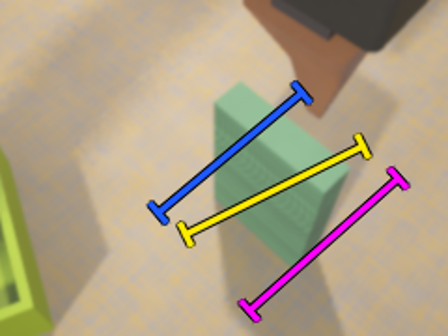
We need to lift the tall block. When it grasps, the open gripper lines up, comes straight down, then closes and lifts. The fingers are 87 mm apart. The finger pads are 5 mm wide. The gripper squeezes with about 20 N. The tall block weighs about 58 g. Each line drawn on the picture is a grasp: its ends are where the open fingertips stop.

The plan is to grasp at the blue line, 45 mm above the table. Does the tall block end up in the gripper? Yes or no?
Yes
